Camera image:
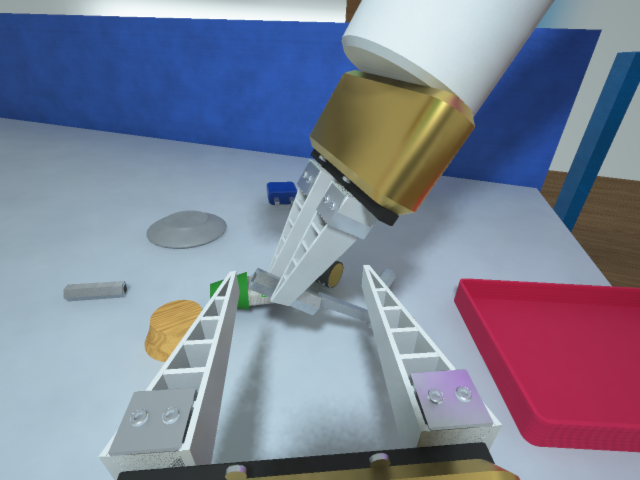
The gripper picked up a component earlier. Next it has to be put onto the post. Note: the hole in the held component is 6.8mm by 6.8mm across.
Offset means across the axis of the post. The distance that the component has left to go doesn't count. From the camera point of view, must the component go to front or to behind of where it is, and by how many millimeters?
To behind, 2 mm
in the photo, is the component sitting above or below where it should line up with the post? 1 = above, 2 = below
2
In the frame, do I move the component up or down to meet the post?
up
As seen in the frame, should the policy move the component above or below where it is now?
Above
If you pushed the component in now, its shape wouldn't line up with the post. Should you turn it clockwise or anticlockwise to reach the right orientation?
Turn it clockwise.
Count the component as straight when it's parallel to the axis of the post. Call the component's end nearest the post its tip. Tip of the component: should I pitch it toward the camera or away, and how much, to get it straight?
Away, 7°
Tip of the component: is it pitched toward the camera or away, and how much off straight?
Toward, 7°
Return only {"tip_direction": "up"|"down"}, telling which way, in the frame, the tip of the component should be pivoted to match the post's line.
{"tip_direction": "up"}
